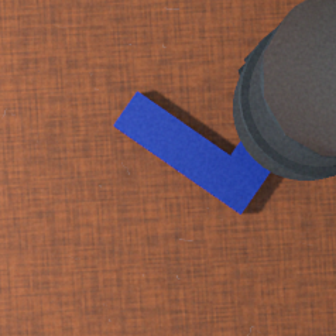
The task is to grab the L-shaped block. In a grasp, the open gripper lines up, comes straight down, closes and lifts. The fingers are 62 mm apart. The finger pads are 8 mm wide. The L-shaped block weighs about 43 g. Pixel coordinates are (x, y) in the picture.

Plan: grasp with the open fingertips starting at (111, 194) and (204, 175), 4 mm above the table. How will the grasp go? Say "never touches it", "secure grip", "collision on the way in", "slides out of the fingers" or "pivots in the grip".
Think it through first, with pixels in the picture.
Way in: a finger hits the L-shaped block at (204, 170).
Answer: collision on the way in
